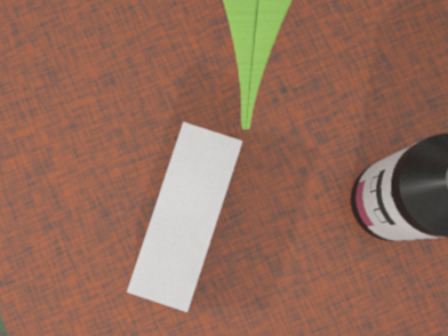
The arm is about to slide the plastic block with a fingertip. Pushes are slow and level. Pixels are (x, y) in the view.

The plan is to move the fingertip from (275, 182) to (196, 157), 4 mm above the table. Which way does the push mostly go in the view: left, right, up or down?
left

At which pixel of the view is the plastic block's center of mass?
(185, 218)

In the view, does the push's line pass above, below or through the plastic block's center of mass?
Above it

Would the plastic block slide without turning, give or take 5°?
No
